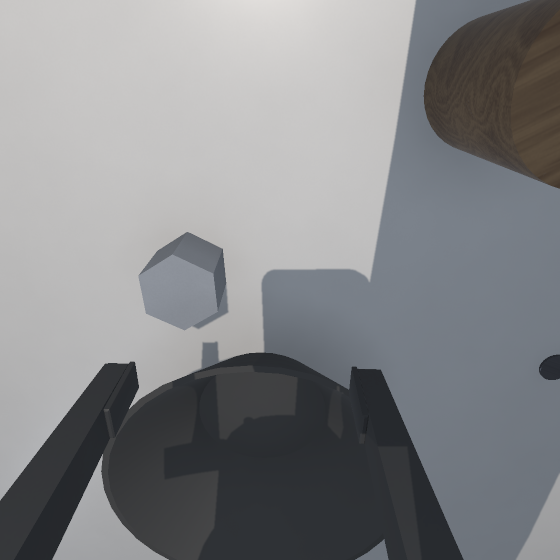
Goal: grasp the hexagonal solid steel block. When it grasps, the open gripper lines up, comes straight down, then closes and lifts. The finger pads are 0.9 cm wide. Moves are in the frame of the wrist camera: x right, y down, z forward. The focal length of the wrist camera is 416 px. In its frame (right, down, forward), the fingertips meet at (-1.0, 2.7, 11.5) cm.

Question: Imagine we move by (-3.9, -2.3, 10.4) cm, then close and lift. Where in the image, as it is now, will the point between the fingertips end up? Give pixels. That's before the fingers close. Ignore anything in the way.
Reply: (186, 287)

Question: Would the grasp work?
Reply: Yes

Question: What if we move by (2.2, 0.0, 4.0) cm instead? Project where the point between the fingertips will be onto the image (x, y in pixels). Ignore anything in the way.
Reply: (312, 351)

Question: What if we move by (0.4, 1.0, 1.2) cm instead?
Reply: (259, 400)
